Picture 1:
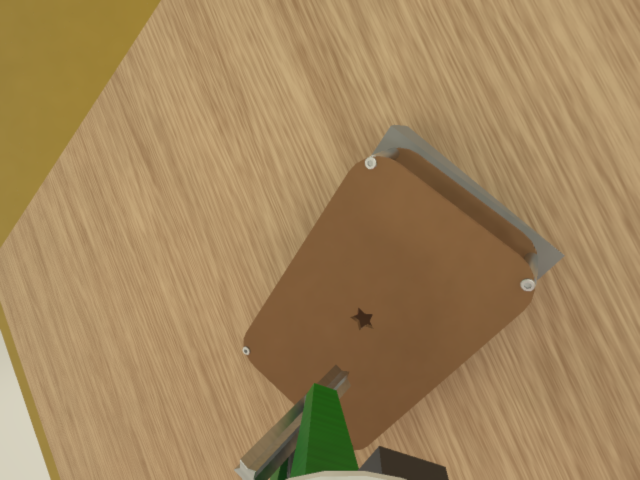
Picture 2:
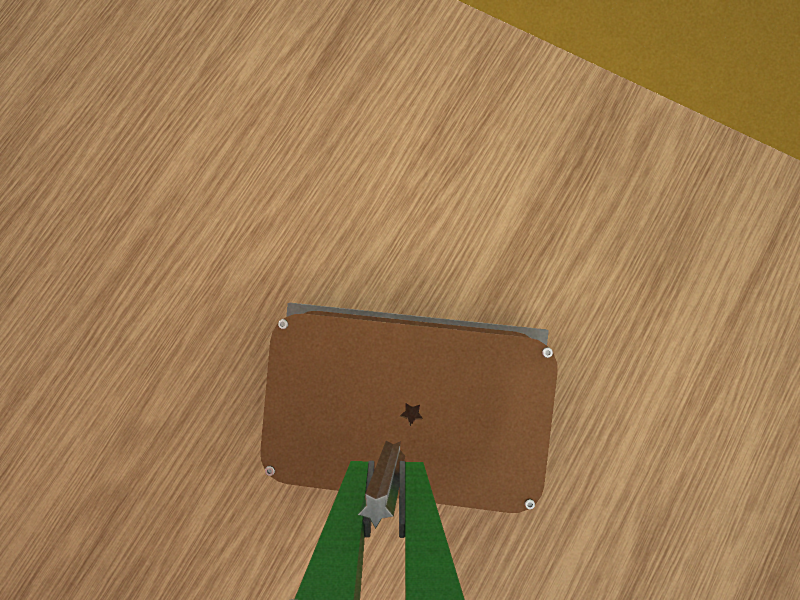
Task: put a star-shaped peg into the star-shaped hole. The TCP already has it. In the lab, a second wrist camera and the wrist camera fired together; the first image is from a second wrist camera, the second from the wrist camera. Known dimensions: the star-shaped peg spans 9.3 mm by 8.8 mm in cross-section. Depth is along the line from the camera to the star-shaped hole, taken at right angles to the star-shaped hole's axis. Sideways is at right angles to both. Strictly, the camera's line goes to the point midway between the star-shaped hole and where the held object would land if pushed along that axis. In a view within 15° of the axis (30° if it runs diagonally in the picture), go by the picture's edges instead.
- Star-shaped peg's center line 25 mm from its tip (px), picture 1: (302, 417)
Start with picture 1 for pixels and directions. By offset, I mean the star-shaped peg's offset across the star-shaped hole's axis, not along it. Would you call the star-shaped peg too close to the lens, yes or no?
No
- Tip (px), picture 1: (341, 376)
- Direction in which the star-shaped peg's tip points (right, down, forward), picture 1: [0.53, -0.27, 0.80]
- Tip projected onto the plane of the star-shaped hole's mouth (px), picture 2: (397, 427)
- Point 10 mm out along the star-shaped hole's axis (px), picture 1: (353, 331)
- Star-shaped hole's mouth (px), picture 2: (411, 413)
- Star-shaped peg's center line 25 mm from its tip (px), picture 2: (386, 474)
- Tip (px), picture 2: (393, 451)
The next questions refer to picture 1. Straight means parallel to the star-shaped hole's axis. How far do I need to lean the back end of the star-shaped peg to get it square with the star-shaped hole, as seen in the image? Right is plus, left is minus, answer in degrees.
5°
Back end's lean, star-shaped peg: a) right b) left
b
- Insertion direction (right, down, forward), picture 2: [0.06, -0.04, 1.00]
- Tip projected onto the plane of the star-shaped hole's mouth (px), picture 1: (368, 338)
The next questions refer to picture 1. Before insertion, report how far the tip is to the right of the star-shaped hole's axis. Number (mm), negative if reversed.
7
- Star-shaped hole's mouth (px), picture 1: (362, 319)
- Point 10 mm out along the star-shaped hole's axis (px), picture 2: (411, 420)
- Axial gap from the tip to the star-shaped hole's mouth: 27 mm
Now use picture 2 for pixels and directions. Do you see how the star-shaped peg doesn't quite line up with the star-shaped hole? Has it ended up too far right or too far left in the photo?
It's ended up too far left.
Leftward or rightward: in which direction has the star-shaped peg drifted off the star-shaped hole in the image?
Leftward
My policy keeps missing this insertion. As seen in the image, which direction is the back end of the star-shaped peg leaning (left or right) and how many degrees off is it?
Left, 2 degrees
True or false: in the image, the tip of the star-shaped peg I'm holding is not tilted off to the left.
True
